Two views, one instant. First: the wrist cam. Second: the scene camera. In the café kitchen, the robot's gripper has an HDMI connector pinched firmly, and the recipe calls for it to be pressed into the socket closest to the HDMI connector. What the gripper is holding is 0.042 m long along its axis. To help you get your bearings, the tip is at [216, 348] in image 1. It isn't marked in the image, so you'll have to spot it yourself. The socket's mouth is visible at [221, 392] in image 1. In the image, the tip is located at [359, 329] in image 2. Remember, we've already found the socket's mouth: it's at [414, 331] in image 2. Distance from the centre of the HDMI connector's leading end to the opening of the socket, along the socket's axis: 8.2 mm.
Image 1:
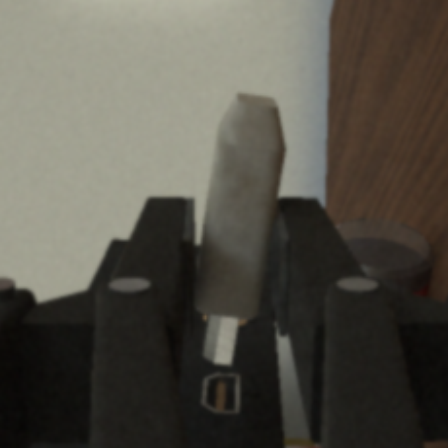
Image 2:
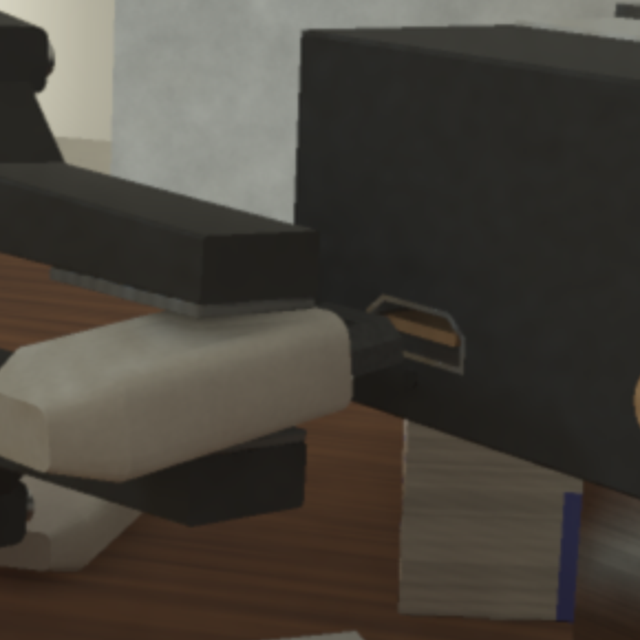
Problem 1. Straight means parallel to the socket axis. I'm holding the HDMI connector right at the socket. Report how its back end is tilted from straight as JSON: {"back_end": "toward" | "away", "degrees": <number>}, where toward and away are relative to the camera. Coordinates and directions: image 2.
{"back_end": "away", "degrees": 2}
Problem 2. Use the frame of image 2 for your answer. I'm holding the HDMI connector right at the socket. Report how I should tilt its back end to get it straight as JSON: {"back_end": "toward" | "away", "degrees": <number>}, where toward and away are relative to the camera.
{"back_end": "toward", "degrees": 2}
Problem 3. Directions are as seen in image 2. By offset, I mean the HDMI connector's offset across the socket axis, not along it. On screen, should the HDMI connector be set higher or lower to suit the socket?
lower
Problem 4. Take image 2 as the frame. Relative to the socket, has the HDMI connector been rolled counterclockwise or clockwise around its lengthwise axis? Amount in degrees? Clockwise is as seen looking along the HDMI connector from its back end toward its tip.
Counterclockwise, 2°
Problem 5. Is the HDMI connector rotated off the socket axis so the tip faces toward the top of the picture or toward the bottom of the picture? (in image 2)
Up
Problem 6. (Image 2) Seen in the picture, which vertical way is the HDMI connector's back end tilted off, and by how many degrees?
Down, 5°
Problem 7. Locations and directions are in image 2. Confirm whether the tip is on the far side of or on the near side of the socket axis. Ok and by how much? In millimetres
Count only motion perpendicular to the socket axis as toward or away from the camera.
Near side, 0.4 mm
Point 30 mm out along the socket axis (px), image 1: [232, 223]
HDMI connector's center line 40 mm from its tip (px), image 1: [254, 114]
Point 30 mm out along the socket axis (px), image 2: [193, 370]
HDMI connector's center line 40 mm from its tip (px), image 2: [36, 423]
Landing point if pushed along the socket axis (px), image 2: [414, 319]
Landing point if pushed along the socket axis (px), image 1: [213, 391]
